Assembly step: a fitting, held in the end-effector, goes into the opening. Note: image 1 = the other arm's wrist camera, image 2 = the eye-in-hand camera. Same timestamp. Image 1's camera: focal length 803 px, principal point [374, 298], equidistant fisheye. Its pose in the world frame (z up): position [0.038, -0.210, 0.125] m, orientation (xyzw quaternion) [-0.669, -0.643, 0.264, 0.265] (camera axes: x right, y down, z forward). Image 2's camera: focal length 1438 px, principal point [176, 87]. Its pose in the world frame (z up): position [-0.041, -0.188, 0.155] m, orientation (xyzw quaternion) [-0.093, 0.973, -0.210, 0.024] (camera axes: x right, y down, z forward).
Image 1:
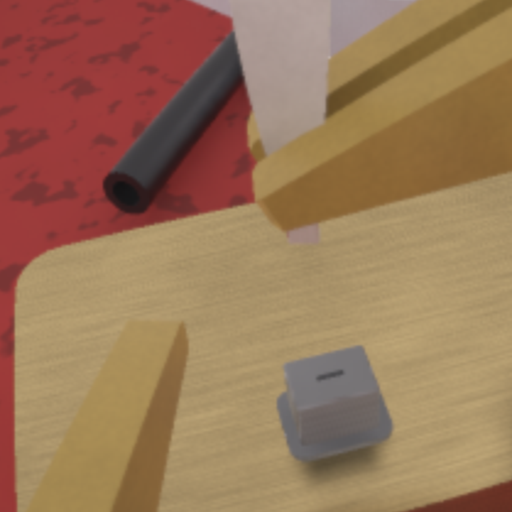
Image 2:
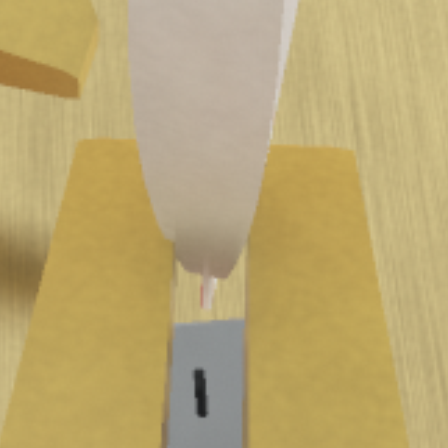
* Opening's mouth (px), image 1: [330, 375]
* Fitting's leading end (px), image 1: [303, 241]
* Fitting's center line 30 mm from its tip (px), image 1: [284, 25]
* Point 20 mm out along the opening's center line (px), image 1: [322, 279]
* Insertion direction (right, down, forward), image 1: [0.01, 0.69, 0.72]
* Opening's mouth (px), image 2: [200, 392]
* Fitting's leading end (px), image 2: [210, 283]
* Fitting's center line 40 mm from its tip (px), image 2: [223, 24]
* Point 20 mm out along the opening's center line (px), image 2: [202, 333]
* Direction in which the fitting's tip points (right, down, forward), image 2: [0.01, 0.41, 0.91]
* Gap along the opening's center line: 26.6 mm
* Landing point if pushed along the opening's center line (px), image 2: [206, 371]
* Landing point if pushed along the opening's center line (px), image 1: [317, 374]

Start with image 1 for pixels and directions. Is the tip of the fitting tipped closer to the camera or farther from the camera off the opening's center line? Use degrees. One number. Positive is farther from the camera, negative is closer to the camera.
0

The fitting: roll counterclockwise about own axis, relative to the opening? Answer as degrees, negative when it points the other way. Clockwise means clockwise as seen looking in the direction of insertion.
-16

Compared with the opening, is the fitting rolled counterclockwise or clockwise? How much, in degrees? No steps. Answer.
Clockwise, 16 deg

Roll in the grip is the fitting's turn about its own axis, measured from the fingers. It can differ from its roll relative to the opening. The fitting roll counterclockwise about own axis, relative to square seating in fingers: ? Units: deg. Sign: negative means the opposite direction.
-10

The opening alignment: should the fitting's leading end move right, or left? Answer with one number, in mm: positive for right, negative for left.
1.9

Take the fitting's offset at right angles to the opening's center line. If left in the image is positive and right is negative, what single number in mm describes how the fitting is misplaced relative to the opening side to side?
+1.9 mm

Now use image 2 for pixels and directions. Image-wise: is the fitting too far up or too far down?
Too far up

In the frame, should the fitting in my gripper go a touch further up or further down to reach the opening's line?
down
